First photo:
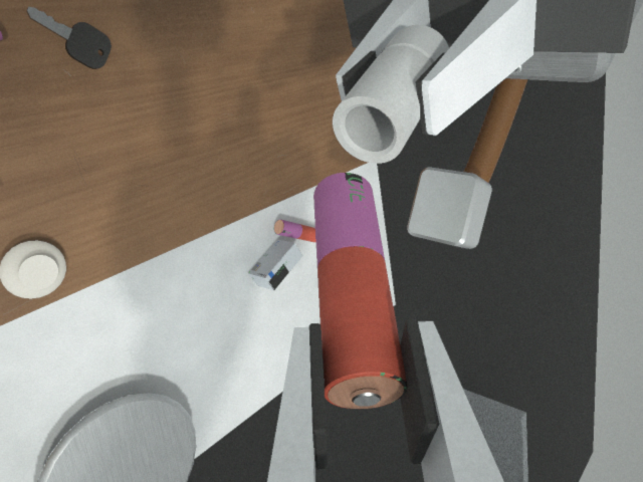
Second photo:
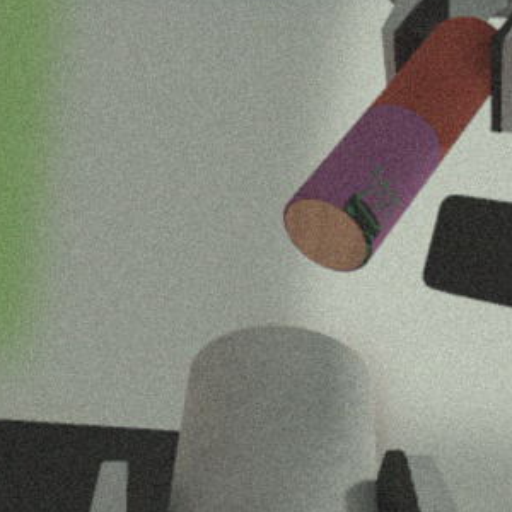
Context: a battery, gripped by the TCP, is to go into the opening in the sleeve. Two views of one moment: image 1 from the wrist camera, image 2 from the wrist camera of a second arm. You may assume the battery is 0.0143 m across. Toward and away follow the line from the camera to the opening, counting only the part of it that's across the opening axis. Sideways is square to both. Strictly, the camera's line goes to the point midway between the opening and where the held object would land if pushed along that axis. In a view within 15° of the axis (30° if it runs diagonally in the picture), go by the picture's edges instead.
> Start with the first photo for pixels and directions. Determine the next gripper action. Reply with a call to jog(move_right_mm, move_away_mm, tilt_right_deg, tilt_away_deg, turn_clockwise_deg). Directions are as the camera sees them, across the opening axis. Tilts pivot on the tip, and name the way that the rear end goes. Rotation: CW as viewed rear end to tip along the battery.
jog(-3.8, 3.6, -25, 14, 0)
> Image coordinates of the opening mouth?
[367, 131]
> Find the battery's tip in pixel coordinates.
[343, 194]
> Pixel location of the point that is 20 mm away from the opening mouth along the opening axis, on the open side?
[337, 174]
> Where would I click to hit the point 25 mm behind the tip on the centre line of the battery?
[352, 276]
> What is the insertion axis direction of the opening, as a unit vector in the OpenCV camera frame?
[0.44, -0.69, 0.58]
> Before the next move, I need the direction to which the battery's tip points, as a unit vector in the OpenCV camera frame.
[-0.05, -0.74, 0.67]
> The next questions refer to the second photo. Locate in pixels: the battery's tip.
[324, 235]
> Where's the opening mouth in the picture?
[279, 385]
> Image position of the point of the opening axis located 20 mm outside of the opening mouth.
[285, 268]
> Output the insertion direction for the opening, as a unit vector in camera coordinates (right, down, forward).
[-0.14, 0.73, -0.67]
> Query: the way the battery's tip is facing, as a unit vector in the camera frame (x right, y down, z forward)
[-0.58, 0.67, -0.46]
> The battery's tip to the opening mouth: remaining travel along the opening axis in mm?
28 mm
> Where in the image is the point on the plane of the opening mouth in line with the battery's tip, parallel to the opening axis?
[323, 392]
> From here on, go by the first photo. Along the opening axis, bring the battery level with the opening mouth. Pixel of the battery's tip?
[384, 130]
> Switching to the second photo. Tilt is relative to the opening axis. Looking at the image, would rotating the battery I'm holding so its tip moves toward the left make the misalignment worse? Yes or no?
Yes
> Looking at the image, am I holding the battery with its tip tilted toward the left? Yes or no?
Yes
